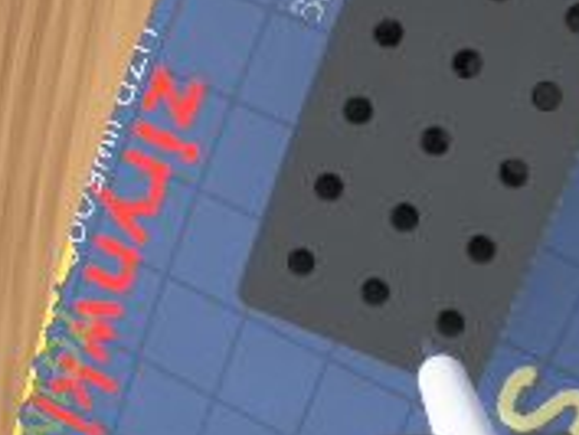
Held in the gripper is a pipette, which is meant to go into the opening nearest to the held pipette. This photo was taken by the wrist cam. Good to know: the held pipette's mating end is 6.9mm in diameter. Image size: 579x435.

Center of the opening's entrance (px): (450, 323)
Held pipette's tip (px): (426, 336)
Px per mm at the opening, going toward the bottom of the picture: 3.5
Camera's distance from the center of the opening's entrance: 27.2 cm
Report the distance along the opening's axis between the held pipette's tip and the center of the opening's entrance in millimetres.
Unclear when looking along the axis: probably 6 to 34 mm. A side view would settle it.
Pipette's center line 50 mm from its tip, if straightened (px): (394, 393)
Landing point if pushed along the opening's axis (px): (433, 323)
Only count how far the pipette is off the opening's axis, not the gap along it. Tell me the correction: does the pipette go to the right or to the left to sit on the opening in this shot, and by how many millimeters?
To the right, 4.6 millimeters
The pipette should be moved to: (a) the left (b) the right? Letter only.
b
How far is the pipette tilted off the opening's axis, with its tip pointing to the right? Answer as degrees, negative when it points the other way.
-12
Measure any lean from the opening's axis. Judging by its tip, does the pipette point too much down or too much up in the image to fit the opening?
down
